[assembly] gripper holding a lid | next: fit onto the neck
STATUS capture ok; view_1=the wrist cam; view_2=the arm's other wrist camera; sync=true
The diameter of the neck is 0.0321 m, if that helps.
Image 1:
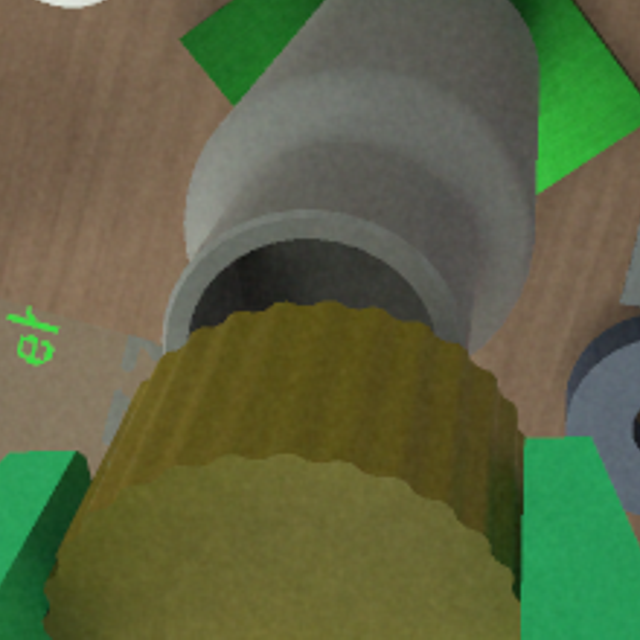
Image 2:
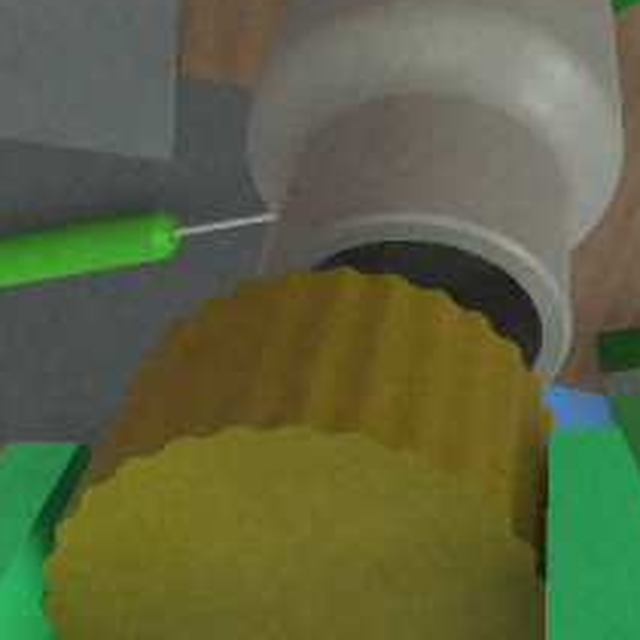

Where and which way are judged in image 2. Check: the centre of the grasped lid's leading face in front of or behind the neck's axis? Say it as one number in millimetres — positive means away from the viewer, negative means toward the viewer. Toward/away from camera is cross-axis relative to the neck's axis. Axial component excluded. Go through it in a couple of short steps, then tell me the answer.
Image 2: leading end at (341, 441), neck at (411, 335)
Image 1: leading end at (328, 465), neck at (313, 354)
Let g be the gap along the axis, d the offset away from image 2's camera, and s the offset to the right in image 2
s ≈ -4.8 mm
In image 2 it looks 9.1 mm out along the axis: 0.78 g + 0.63 d + 0.02 s = 9.1
In image 1 it looks 8.4 mm out along the axis: 0.58 g - 0.8 d + 0.15 s = 8.4
Solving: g = 13.2 mm, d = -1.8 mm
Answer: -1.8

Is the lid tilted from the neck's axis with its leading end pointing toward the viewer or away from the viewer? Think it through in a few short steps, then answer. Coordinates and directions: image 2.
If it were straight, the lid would be seen about 56° from end-on
It's seen about 48° from end-on
Its back end leans 56 - 48 = 8° toward the viewer, so its leading end points away from the viewer
Answer: Away

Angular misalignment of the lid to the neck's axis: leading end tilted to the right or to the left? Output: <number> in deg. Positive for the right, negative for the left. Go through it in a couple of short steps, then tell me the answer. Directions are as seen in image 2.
Leading end at (341, 441)
10 mm back along its center line: (316, 544)
If it were straight, that would be at (320, 557)
The difference has a component of 5.0 px to the left
At about 12.77 px/mm, that's 5.0 / 12.77 = 0.4 mm
Its back end leans asin(0.4 / 10) = 2° that way, so its leading end points to the right
Answer: 2

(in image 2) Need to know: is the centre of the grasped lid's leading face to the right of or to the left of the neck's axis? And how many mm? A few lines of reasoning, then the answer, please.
Leading end at (341, 441), neck at (411, 335)
Gap along the axis ≈ 13.3 mm
Pushed straight on, it lands at (365, 317)
Its miss has a component of 48.2 px to the left
Scale that way ≈ 10.14 px/mm
Offset = 48.2 / 10.14 = 4.8 mm
Answer: Left, 4.8 mm
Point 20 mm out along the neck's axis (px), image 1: (259, 493)
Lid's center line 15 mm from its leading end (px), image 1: (291, 623)
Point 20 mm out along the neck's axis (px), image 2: (383, 534)
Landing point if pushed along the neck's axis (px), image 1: (355, 376)

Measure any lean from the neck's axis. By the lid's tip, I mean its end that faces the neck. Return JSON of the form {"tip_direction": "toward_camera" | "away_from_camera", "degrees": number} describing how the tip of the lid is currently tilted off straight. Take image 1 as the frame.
{"tip_direction": "toward_camera", "degrees": 8}

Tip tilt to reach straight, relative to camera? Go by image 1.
8° away from the camera.
